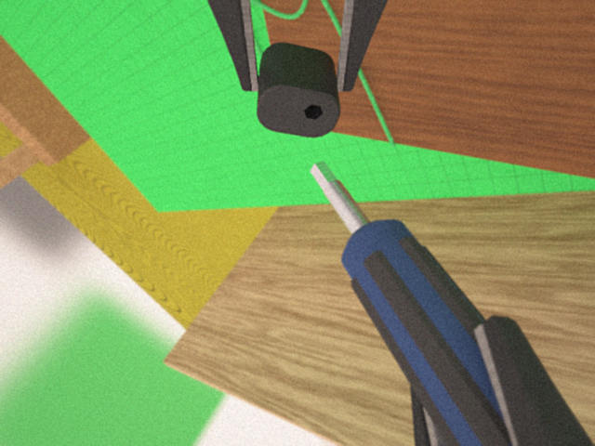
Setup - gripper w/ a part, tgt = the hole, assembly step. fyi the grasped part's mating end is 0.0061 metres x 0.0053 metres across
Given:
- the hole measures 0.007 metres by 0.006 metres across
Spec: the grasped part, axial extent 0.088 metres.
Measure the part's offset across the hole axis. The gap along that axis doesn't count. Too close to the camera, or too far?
Too far.
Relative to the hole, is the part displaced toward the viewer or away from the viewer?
Away from the viewer
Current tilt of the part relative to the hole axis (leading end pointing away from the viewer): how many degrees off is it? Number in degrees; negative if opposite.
5
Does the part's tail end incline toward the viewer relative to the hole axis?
Yes
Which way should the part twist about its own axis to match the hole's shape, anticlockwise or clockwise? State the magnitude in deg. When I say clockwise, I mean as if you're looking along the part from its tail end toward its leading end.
Clockwise, 15°
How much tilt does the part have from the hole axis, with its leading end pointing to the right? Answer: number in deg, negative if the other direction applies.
-22
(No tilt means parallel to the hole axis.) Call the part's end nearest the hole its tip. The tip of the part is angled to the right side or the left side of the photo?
It is angled to the left side.
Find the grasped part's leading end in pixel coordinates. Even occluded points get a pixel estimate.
(318, 167)
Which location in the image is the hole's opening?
(313, 112)
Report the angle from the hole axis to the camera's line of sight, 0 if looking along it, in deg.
39°
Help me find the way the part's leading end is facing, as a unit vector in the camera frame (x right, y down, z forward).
[-0.39, -0.69, 0.61]
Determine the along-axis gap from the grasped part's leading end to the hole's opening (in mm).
25.1 mm
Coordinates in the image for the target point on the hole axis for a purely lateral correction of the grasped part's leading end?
(317, 164)
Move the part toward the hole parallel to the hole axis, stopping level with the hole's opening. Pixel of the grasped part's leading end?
(314, 115)
